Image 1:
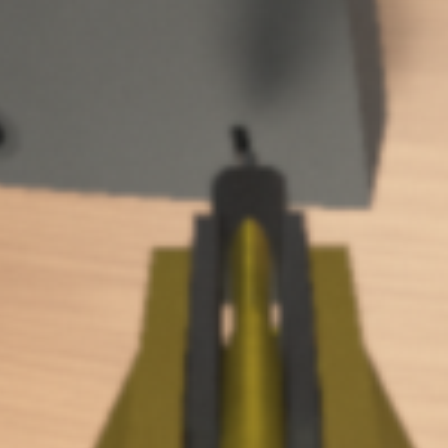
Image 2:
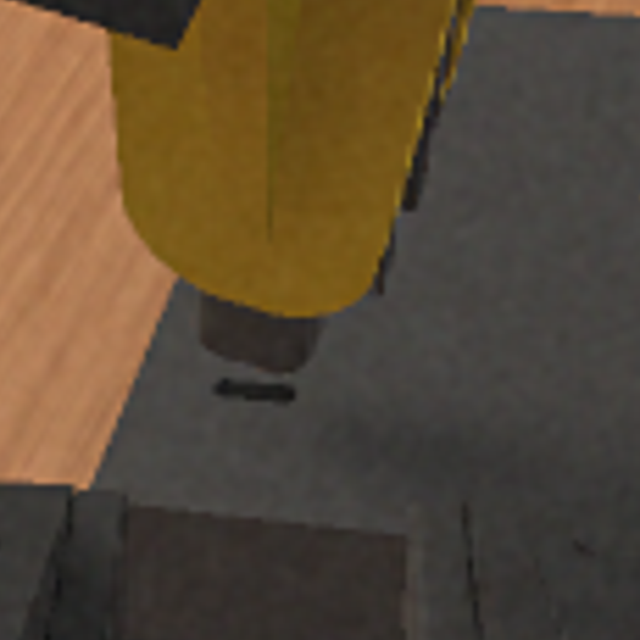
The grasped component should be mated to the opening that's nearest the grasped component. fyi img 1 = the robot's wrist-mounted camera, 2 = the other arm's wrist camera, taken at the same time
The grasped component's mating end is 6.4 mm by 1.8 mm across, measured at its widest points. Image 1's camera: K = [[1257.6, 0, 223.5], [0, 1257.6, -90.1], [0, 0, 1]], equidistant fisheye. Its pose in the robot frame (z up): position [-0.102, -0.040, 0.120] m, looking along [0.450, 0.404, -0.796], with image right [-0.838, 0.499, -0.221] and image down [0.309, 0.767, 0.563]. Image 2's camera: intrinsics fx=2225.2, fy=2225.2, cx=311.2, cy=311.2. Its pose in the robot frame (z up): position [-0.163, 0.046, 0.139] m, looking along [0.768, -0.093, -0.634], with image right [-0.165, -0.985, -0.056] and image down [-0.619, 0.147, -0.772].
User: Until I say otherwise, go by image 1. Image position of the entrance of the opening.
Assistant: (242, 146)
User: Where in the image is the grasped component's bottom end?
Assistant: (248, 174)
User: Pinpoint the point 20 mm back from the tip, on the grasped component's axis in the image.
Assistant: (250, 296)
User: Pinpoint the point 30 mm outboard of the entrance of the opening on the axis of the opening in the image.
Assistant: (173, 369)
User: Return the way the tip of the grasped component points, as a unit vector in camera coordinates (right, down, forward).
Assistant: [0.01, -0.38, 0.92]
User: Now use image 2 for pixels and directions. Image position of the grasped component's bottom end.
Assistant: (256, 358)
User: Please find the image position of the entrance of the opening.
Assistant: (255, 391)
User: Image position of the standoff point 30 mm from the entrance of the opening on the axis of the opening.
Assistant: (223, 60)
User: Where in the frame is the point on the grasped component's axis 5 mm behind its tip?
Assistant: (260, 320)
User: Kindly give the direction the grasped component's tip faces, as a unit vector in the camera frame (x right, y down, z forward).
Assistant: [-0.08, 0.57, 0.82]
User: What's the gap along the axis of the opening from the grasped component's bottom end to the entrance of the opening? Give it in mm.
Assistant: 5.1 mm
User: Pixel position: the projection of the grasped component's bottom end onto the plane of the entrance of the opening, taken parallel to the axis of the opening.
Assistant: (260, 409)
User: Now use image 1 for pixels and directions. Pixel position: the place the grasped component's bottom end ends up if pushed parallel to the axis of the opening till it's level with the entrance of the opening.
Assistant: (258, 140)
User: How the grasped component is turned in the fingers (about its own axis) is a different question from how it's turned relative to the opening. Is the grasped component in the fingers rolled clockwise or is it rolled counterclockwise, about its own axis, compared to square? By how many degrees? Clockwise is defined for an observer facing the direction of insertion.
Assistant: 0°
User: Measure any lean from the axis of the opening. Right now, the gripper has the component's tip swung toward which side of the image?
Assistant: Left
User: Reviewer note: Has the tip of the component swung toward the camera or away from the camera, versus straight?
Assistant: The tip has swung 15° away from the camera.
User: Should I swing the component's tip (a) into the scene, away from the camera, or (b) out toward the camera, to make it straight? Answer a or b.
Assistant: b
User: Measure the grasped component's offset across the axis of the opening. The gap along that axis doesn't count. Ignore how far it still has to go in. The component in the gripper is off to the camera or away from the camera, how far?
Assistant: To the camera, 1.5 mm.
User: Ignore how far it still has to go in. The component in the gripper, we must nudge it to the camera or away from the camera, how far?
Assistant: Away from the camera, 1.5 mm.
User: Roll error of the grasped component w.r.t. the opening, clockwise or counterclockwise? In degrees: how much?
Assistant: 6° clockwise
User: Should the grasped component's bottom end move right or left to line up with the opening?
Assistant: Left
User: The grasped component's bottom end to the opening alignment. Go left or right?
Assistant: Left
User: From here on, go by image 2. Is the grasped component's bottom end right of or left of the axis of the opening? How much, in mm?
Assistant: 0.3 mm right
